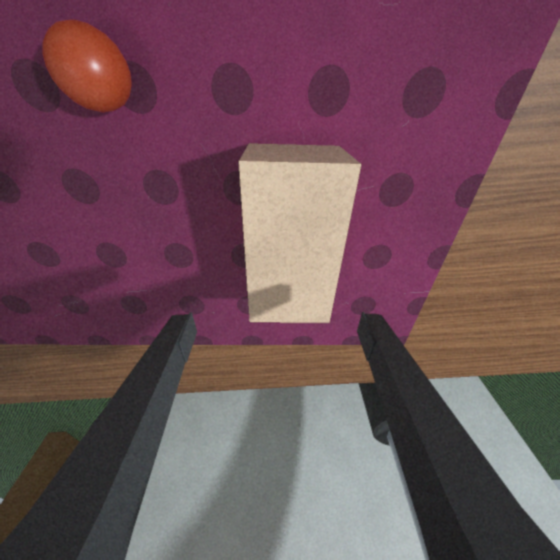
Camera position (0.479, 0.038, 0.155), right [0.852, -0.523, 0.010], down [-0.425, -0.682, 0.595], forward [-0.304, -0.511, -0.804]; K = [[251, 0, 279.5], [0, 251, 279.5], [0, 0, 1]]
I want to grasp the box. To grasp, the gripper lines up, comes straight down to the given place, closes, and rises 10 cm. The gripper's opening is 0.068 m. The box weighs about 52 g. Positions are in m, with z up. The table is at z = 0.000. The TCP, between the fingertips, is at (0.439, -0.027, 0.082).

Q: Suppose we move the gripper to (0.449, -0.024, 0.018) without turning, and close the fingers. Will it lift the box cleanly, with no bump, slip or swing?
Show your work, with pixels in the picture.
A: Open fingertips: (231, 235) and (344, 235)
Their height above the table: 0.018 m
Way in: clear.
The fingers overlap it by 0.027 m from their tips.
Width at the pads: 0.049 m
Once gripped, the pads press on it head-on.
Weight: about 52 g
Center of mass: (291, 239), 0.002 m horizontally from the middle of where it's gripped
The pads can hold that.
Answer: Yes

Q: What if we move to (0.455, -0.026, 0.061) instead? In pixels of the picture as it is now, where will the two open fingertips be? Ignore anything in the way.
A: (231, 274) and (378, 273)

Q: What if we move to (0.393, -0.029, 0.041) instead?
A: (158, 303) and (270, 303)

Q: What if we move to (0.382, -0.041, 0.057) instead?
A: (149, 341) and (264, 341)

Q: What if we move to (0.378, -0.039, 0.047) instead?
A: (149, 329) and (258, 329)
